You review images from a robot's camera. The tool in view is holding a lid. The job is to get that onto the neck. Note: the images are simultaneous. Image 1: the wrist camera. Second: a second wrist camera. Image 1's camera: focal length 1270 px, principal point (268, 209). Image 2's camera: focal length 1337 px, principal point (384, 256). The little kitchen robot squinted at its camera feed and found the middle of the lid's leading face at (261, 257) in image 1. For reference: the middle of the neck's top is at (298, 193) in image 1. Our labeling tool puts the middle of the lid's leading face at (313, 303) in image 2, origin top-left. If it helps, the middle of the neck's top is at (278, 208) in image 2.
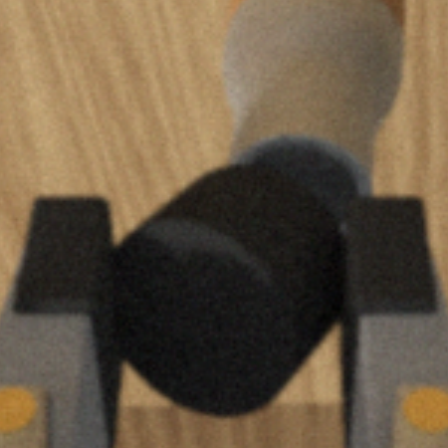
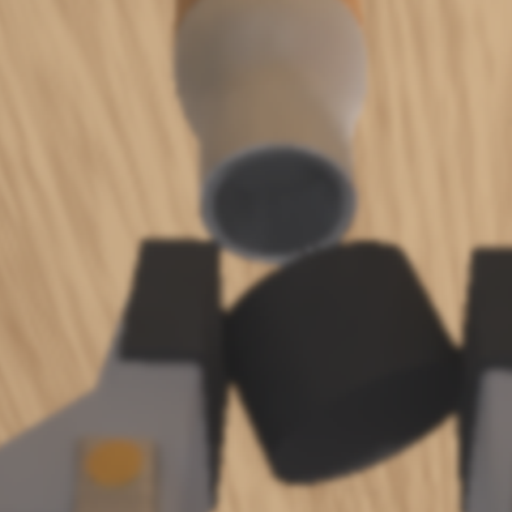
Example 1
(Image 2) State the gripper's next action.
Swing the lid's back end 20 degrees left and 17 degrees toward the camera, pivoting on its leading end. Shift the lid 3.0 mm left and 2.2 mm toward the camera. Then slide it straight on.
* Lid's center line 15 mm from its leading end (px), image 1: (195, 321)
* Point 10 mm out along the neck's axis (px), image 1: (291, 253)
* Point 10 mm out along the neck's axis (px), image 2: (281, 270)
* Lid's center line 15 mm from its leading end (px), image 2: (373, 426)
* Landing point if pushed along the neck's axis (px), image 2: (306, 221)
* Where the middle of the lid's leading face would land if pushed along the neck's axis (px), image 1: (271, 179)
